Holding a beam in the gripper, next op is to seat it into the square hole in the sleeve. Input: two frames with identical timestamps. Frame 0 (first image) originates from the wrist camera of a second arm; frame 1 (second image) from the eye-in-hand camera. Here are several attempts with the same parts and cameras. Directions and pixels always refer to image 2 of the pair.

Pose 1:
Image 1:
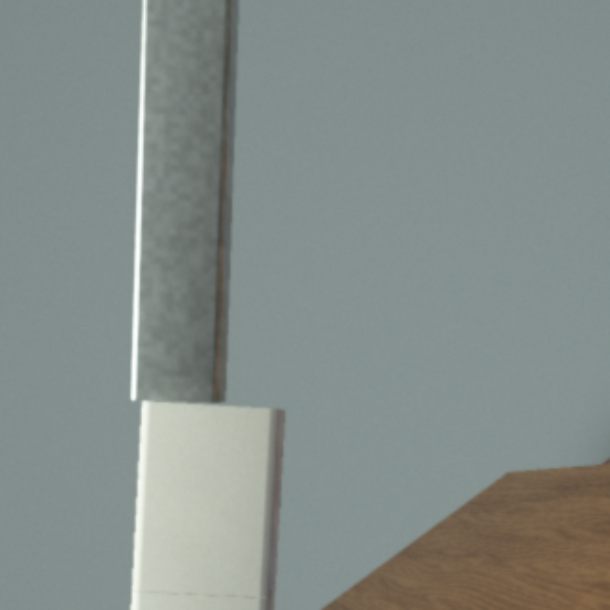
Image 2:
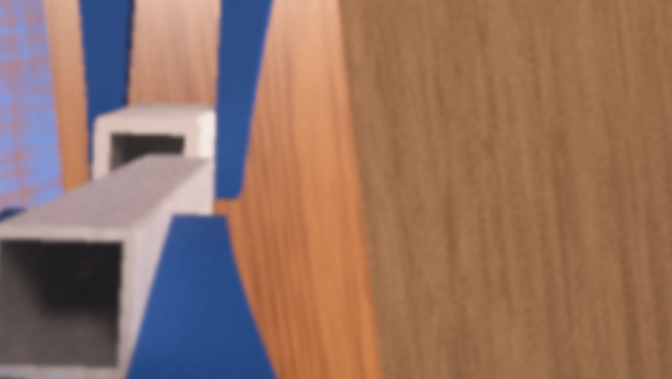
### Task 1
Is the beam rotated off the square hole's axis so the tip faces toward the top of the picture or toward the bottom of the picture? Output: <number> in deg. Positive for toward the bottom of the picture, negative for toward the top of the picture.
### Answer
2
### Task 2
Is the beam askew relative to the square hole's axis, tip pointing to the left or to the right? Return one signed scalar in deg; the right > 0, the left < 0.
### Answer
-1
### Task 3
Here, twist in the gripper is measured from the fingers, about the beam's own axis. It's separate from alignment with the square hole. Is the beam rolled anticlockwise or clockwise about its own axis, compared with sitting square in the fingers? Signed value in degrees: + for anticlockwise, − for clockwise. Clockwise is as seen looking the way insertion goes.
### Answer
0
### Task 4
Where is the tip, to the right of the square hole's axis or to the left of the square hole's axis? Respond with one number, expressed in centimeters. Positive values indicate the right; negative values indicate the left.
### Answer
0.46
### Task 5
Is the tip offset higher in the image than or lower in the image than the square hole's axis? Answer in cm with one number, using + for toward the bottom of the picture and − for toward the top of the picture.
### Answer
0.28
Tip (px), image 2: (178, 190)
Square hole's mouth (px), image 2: (146, 171)

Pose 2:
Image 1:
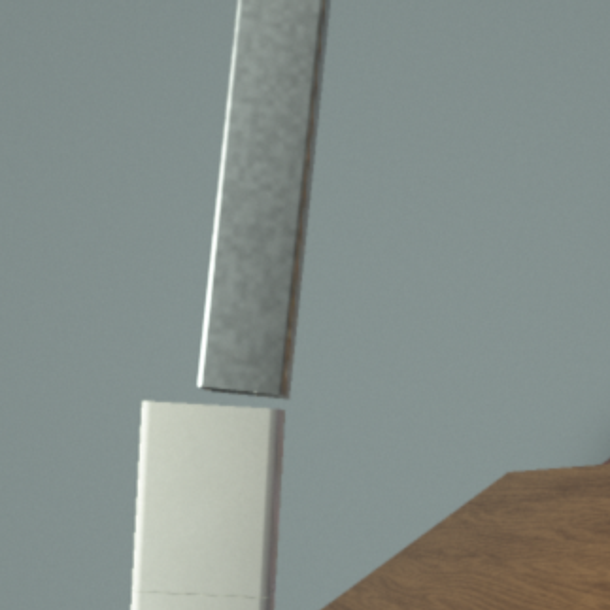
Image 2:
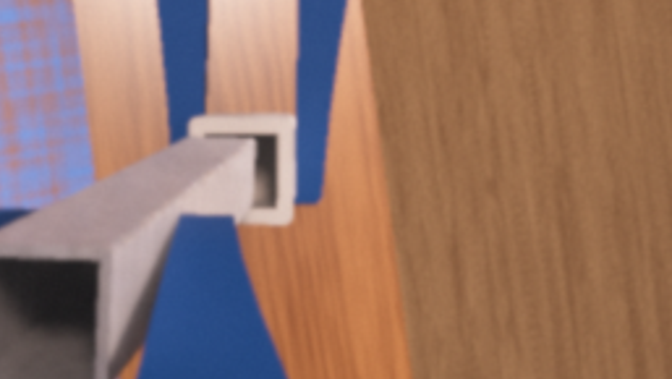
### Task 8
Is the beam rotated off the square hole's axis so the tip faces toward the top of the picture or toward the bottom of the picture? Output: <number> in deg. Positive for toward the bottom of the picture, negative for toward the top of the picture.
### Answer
-2
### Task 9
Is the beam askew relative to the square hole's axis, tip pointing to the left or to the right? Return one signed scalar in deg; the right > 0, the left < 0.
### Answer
3
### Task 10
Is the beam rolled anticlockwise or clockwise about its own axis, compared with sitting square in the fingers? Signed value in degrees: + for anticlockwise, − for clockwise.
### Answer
0
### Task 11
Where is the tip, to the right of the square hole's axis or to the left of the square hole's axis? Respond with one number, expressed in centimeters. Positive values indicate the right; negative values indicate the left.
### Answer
-0.31
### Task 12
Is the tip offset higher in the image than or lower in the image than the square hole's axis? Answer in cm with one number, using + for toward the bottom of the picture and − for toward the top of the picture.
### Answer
0.01
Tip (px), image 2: (219, 172)
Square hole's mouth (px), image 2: (240, 170)

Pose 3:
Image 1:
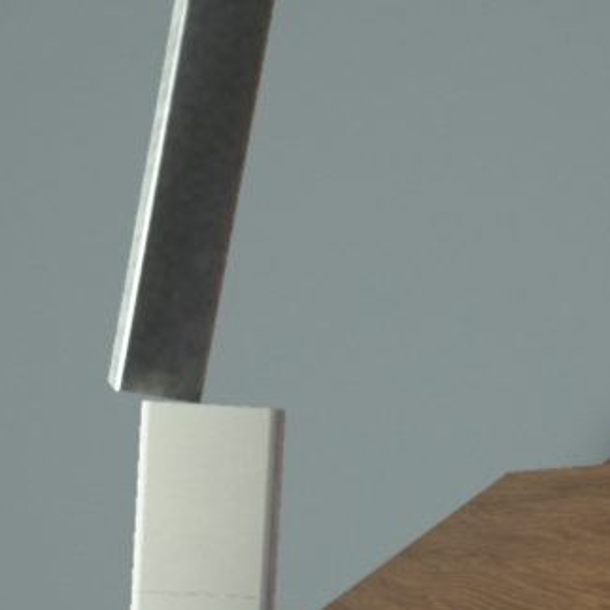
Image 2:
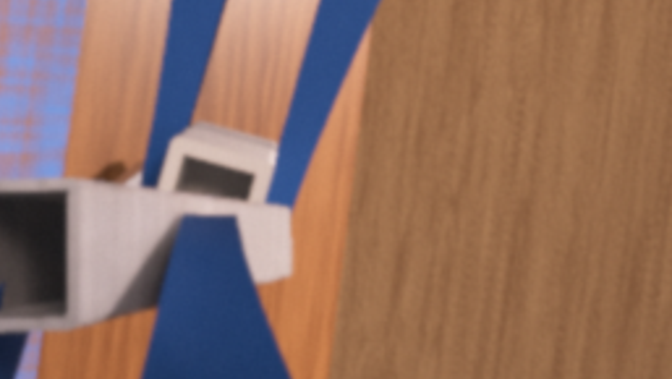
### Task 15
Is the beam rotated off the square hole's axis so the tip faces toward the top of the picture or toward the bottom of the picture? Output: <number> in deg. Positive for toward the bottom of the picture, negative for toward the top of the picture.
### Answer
6
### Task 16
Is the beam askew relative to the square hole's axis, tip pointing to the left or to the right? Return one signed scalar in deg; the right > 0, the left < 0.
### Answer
6
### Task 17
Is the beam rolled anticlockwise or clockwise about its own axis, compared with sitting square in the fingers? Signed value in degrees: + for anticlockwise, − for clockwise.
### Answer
3
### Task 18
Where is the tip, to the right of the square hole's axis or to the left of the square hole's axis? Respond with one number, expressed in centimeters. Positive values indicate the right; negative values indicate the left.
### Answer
0.68
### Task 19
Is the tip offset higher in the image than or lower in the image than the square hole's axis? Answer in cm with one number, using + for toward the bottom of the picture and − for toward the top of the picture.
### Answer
0.59
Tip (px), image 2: (256, 242)
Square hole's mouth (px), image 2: (209, 200)

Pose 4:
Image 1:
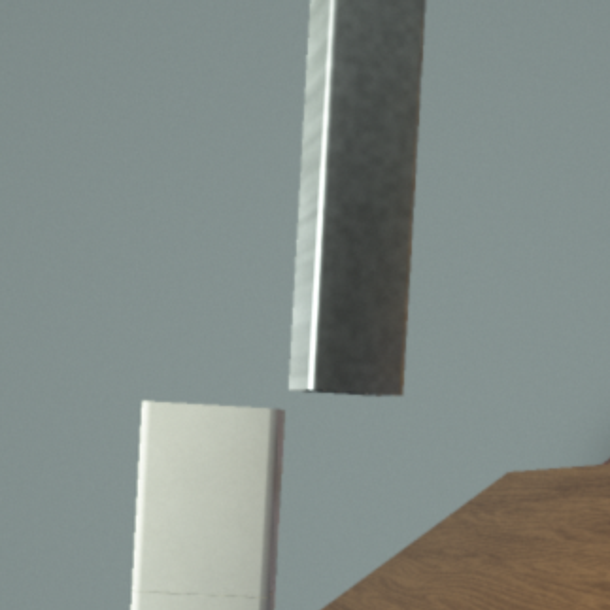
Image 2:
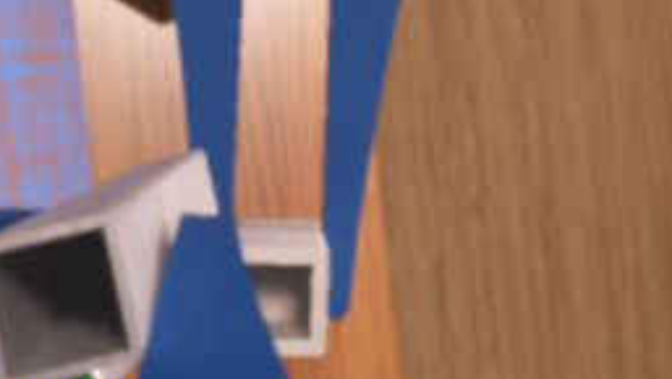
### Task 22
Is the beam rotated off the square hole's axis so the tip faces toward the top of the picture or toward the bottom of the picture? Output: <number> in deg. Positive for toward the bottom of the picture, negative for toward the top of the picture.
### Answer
0
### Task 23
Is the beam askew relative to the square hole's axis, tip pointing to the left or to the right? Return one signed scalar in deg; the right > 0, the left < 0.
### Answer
0
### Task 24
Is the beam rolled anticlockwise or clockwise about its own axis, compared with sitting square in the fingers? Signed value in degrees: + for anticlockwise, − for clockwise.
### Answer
15
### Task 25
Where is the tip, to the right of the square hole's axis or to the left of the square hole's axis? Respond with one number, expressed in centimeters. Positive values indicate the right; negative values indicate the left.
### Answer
-1.41
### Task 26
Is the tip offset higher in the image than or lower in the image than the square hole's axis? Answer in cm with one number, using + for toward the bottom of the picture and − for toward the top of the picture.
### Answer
-1.61
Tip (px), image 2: (176, 190)
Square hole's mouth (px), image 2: (274, 301)
